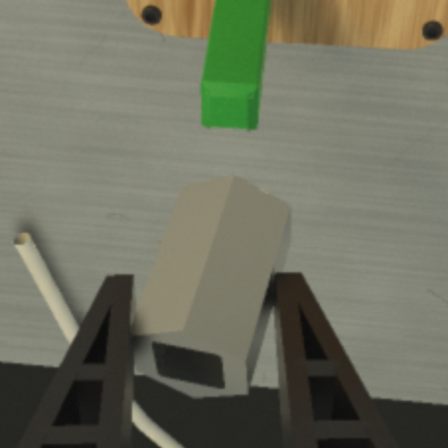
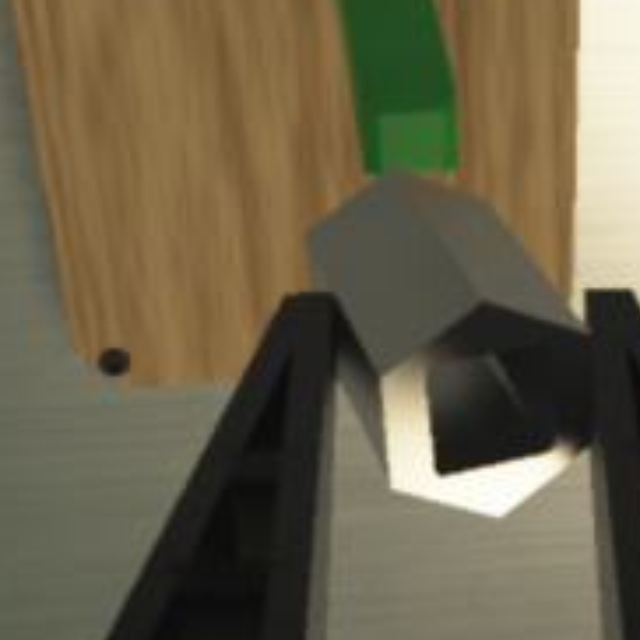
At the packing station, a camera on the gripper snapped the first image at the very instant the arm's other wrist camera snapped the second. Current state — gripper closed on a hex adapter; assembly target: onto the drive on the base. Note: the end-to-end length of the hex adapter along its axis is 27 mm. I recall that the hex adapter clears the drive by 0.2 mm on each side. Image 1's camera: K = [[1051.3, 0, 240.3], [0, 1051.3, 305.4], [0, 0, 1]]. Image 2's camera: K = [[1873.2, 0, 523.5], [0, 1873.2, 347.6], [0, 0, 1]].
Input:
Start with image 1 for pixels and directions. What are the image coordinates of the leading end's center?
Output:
(237, 213)
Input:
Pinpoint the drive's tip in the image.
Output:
(228, 112)
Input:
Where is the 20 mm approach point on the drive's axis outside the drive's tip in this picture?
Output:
(217, 196)
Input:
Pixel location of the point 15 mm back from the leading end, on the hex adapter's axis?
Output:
(211, 295)
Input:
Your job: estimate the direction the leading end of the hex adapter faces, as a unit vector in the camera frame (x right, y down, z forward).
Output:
[0.25, -0.82, 0.51]
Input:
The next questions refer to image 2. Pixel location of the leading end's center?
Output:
(399, 264)
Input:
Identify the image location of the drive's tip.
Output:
(411, 140)
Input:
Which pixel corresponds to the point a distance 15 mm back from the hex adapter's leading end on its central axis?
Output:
(447, 341)
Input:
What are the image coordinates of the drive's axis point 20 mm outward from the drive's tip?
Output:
(434, 256)
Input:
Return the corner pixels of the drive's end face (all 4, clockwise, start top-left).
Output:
(369, 108), (450, 102), (452, 171), (373, 177)
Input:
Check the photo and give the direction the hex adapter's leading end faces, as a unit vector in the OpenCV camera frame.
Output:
[-0.31, -0.45, 0.84]
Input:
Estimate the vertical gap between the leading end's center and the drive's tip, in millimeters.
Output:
22.3
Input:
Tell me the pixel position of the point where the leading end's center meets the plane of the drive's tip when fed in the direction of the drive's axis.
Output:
(377, 133)
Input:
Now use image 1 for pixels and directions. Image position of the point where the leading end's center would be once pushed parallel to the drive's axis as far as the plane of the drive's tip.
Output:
(248, 118)
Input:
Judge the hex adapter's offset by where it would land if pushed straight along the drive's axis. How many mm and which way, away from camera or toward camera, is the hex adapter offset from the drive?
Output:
0.8 mm away from the camera.
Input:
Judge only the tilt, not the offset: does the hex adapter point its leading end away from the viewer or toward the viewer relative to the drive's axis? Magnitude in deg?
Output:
10° toward
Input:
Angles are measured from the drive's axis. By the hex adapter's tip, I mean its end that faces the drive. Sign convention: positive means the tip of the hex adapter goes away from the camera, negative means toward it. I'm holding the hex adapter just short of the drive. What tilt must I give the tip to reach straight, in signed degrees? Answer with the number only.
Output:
10
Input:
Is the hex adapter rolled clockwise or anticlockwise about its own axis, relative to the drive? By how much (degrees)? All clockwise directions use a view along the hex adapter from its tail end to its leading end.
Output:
1° anticlockwise
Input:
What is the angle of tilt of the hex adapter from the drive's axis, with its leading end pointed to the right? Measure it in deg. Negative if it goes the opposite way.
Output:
9
